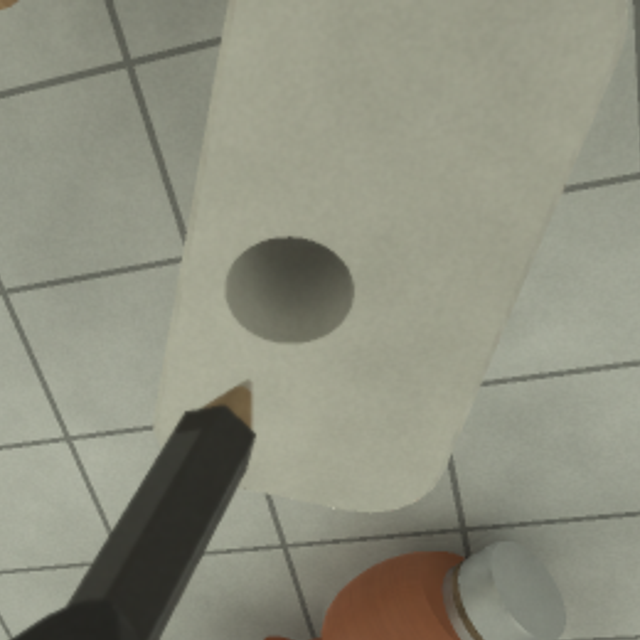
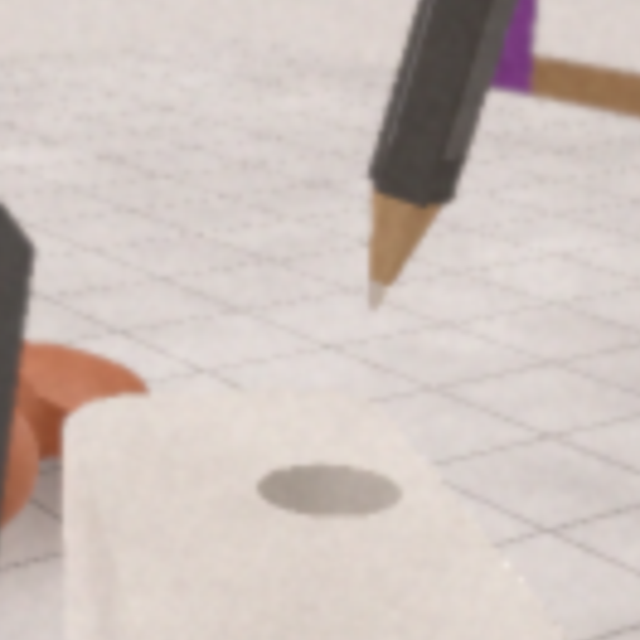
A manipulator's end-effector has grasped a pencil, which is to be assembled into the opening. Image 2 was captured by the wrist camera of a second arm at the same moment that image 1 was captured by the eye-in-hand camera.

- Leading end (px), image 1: [248, 383]
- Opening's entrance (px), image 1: [288, 292]
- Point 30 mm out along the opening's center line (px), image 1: [263, 433]
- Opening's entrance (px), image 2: [329, 489]
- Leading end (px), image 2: [372, 308]
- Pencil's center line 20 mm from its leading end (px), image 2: [420, 151]
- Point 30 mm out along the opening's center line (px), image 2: [342, 257]
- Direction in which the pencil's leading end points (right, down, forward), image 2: [-0.19, 0.83, 0.52]
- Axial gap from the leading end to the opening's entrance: 24 mm
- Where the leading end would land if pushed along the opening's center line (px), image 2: [360, 497]
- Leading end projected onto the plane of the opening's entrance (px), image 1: [270, 270]
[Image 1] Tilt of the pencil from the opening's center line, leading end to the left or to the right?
Right
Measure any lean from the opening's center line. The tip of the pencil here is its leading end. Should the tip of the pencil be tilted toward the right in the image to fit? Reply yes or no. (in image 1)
no
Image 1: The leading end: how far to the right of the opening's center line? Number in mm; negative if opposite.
-3
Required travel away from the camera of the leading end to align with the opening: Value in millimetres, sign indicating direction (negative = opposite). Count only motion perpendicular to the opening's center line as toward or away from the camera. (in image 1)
3
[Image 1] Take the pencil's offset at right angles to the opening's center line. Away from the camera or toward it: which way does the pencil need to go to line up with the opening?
away
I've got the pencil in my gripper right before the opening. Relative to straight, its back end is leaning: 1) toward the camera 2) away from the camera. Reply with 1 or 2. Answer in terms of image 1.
1
